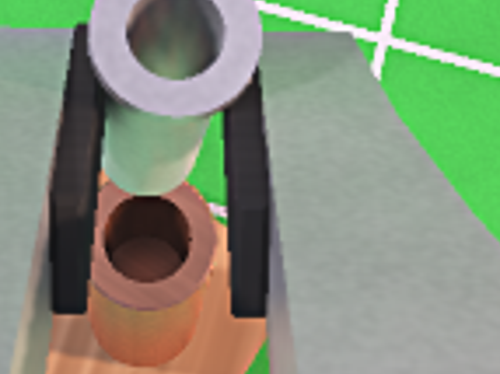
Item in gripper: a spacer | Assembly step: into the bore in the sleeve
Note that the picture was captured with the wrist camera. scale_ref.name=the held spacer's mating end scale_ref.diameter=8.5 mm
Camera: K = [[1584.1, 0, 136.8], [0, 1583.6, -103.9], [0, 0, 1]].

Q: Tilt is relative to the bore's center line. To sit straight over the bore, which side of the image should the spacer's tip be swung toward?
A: Right

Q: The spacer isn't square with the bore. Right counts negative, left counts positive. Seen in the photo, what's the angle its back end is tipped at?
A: -3°

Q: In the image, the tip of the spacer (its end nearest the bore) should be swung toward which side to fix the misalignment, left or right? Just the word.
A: right
